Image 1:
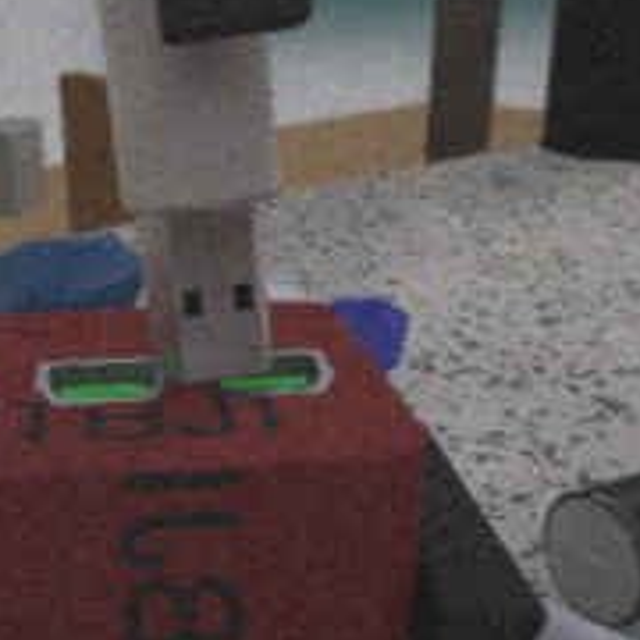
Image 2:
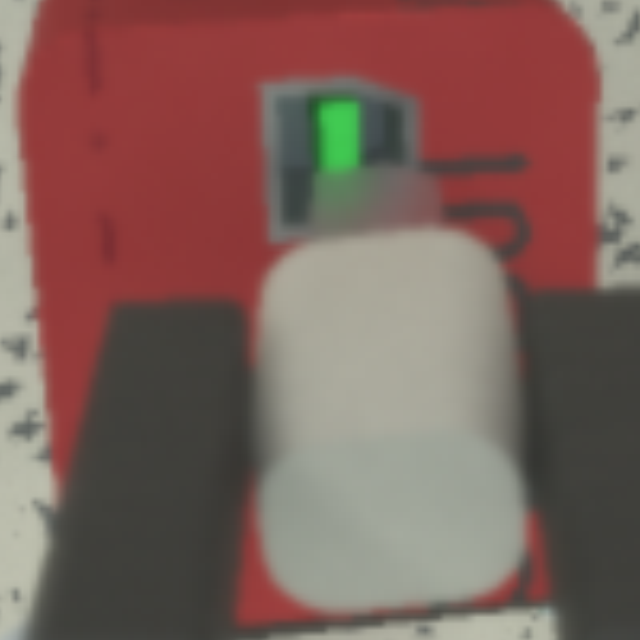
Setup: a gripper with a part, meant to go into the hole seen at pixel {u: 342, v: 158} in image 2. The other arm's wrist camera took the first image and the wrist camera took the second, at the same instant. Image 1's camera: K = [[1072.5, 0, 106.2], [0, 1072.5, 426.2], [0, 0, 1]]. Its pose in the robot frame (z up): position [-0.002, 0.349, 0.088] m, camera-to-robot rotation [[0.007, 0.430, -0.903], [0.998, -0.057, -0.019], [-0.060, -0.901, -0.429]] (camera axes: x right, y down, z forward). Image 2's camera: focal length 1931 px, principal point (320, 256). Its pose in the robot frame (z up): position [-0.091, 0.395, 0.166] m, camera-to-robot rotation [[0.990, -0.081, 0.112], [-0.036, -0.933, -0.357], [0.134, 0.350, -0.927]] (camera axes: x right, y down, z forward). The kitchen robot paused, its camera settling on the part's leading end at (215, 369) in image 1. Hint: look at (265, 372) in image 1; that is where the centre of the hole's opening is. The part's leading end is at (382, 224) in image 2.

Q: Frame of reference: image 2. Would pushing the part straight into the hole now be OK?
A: No. Swing the part's rear end 7° right and 3° towards the camera, pivoting on its tip. Twist it 5° clockwise, as seen from its rear end. Shift the part 1 mm left and 4 mm towards the camera. Then push it straight in.

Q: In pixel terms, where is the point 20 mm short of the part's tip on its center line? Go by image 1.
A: (186, 82)

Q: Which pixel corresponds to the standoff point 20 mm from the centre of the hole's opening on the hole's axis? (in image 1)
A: (267, 94)

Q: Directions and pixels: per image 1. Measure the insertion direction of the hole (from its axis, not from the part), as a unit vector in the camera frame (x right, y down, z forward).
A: [0.05, 0.92, 0.38]

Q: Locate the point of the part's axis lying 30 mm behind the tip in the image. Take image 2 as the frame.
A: (390, 489)

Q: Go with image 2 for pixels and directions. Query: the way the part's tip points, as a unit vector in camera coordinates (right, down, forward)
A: [0.02, -0.42, 0.91]

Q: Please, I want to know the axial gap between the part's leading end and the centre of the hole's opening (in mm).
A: 1 mm

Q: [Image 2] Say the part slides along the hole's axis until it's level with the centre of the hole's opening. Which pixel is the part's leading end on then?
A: (380, 217)

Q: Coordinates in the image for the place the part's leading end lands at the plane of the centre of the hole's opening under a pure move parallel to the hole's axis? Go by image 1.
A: (215, 385)

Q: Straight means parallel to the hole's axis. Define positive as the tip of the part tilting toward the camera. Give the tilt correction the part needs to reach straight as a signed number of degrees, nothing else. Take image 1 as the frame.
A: -5
